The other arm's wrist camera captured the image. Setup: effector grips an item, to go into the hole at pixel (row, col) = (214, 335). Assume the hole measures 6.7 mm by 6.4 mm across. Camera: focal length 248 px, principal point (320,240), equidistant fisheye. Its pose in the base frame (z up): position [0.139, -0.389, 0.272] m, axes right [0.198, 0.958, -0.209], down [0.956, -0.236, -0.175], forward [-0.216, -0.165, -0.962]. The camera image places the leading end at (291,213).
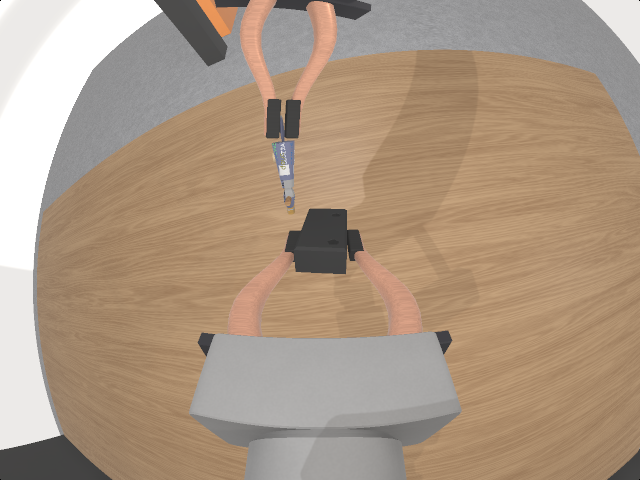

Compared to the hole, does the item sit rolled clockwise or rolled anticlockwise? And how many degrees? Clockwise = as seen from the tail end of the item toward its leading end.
Unclear from this view: probably between 41° clockwise and 17° anticlockwise. A closer look or another angle would help.
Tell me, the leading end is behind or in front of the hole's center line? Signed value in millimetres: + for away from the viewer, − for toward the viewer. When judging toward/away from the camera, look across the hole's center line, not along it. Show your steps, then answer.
Leading end at (291,213), hole at (335,214)
Gap along the axis ≈ 0.3 mm
Pushed straight in, it lands at (291,213)
Its miss has a component of 2.4 px away from the viewer
Scale that way ≈ 0.54 px/mm
Offset = 2.4 / 0.54 = 4.4 mm
Answer: 4.4
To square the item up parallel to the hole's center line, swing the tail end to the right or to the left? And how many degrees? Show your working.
Leading end at (291,213)
50 mm back along its center line: (283,142)
If it were straight, that would be at (287,142)
The difference has a component of 4.3 px to the left
At about 1.52 px/mm, that's 4.3 / 1.52 = 2.8 mm
Its tail end leans asin(2.8 / 50) = 3° that way, so its leading end points to the right
Answer: 3° right
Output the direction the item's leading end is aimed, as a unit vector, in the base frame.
[0.77, -0.22, -0.61]
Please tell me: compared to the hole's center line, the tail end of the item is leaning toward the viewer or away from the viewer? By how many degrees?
1° away
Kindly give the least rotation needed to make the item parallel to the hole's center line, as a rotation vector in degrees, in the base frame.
[-2, 1, -3]
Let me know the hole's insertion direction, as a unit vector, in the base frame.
[0.74, -0.27, -0.61]
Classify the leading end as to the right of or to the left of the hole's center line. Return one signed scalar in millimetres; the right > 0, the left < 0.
-31.5
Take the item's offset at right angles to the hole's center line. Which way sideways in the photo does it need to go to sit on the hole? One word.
right
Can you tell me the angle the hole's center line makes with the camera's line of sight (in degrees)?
68
